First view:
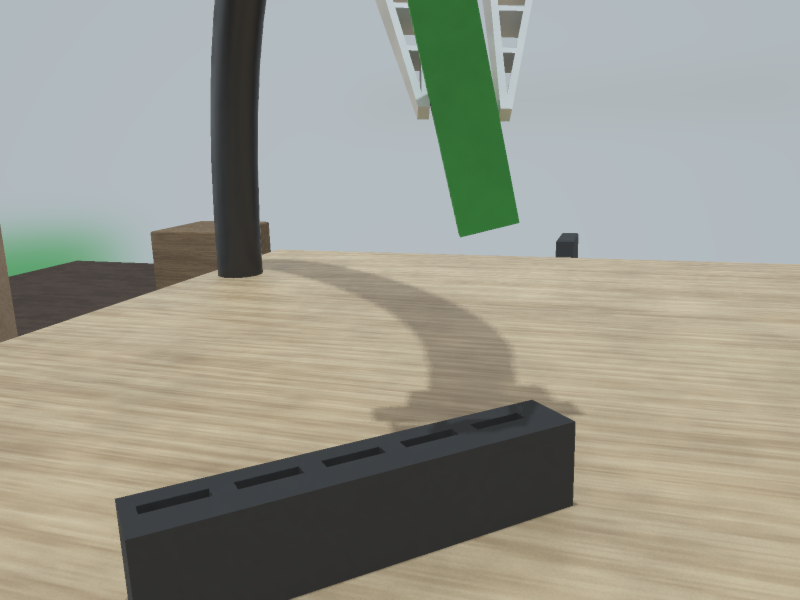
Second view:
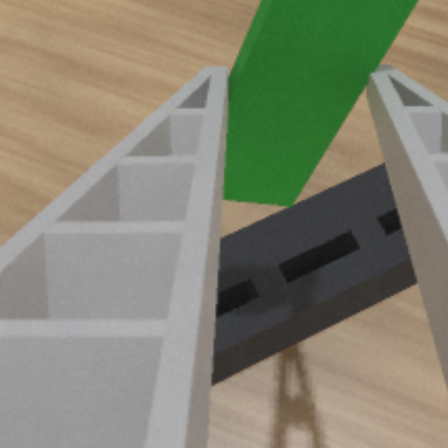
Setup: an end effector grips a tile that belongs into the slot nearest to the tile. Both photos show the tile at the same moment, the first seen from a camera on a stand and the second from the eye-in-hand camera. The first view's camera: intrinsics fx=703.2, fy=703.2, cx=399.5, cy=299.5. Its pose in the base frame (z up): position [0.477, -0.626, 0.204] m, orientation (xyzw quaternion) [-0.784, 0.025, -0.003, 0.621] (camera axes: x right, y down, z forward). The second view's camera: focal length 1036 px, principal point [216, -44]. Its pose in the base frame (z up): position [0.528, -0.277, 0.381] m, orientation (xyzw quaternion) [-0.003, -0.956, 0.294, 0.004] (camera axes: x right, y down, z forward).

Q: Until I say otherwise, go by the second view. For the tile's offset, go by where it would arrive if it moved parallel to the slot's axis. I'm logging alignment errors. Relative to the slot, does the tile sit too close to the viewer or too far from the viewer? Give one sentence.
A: It sits too far from the viewer.
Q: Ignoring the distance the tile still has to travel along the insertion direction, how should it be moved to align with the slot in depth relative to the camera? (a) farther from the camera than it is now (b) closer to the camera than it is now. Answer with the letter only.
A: b
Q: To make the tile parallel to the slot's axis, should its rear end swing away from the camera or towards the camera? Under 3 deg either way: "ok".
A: towards
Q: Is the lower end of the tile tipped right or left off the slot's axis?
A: left
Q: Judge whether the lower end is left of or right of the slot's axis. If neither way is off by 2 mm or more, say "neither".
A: right
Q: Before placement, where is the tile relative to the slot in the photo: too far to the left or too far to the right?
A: It's too far to the right.
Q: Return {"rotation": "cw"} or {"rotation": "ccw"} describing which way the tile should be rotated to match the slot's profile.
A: {"rotation": "ccw"}
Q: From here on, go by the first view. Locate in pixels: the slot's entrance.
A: [497, 420]
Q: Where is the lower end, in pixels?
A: [488, 228]
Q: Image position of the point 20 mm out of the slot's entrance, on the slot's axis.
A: [498, 374]
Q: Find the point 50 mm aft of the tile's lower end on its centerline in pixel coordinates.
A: [461, 96]
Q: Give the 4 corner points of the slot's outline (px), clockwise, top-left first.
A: [469, 424], [516, 412], [525, 417], [477, 429]
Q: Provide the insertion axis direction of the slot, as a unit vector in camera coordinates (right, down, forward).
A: [0.03, 0.97, 0.23]
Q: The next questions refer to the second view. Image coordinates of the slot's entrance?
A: [217, 305]
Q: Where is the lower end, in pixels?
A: [239, 190]
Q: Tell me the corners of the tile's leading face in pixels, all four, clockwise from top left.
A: [187, 174], [290, 185], [291, 207], [186, 196]
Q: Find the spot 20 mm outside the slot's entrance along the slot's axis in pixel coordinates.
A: [217, 283]
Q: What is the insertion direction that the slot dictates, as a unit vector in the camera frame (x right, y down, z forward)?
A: [-0.01, 0.56, 0.83]
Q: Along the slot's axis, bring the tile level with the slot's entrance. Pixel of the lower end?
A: [232, 297]
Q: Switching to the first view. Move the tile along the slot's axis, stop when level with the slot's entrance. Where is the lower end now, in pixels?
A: [488, 423]
